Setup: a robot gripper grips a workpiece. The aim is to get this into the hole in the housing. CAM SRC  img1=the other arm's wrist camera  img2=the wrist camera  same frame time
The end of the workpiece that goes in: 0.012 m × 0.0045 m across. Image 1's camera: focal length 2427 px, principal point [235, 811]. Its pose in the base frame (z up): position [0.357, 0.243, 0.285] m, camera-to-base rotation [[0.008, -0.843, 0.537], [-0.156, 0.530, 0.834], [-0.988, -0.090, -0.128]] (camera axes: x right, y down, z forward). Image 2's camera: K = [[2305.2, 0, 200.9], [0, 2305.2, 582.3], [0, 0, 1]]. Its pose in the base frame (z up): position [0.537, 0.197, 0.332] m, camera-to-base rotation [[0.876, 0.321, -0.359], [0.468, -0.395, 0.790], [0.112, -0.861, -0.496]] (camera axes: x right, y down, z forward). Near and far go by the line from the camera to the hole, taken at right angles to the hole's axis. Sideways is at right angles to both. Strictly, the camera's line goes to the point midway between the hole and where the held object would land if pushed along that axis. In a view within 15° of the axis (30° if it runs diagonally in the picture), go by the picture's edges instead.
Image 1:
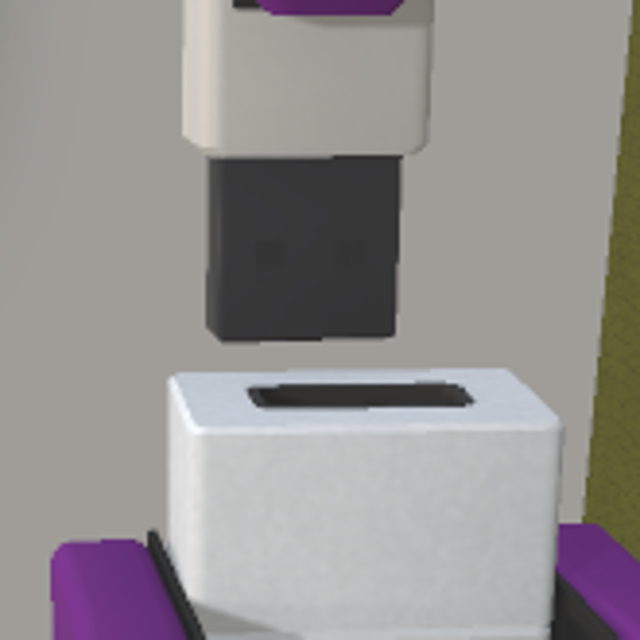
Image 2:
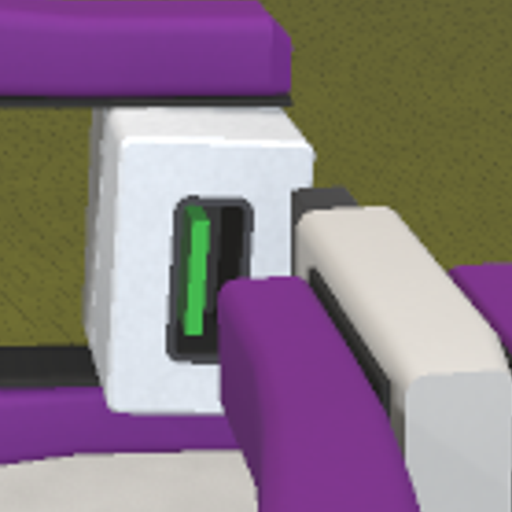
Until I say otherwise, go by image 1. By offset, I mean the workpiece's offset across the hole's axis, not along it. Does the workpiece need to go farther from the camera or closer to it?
Closer to the camera, by 8 mm.
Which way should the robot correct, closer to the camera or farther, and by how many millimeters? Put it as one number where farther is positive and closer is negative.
-8 mm
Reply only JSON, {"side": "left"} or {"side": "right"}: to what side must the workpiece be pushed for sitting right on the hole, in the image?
{"side": "right"}
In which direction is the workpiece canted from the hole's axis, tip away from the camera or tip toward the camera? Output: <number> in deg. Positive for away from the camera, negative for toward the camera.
0
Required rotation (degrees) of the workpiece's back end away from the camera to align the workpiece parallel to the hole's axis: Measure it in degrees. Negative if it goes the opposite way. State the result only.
0
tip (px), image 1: [300, 334]
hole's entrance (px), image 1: [359, 396]
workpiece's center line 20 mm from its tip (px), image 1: [307, 18]
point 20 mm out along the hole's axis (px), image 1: [370, 68]
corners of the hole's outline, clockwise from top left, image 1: [256, 388], [449, 385], [465, 403], [266, 406]
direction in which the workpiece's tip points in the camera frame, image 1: [-0.01, 0.92, 0.38]
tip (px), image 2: [318, 259]
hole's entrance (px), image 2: [209, 281]
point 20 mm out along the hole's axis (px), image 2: [246, 357]
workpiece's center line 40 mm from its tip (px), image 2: [428, 426]
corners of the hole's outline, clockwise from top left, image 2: [183, 204], [245, 206], [234, 355], [173, 354]
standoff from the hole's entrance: 0.002 m
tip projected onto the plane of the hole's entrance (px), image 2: [313, 252]
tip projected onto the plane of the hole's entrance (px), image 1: [299, 368]
